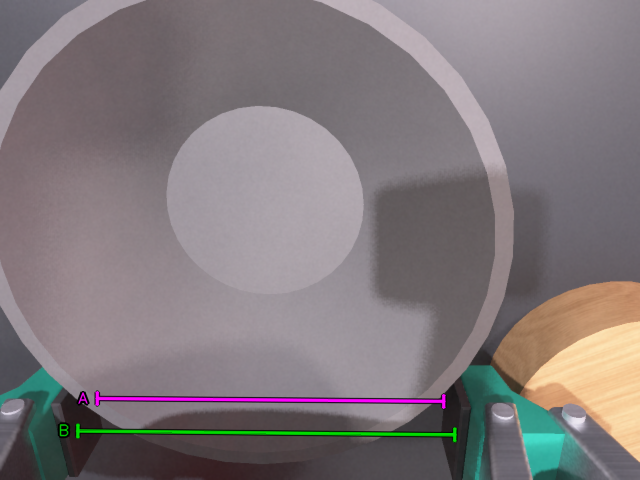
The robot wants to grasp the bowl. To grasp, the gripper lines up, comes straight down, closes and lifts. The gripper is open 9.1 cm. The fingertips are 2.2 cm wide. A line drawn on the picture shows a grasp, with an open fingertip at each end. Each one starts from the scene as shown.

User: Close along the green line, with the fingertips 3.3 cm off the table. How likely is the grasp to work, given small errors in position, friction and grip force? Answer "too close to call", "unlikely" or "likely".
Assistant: unlikely

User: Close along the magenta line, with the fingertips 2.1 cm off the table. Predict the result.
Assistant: It slips out as the fingers close.
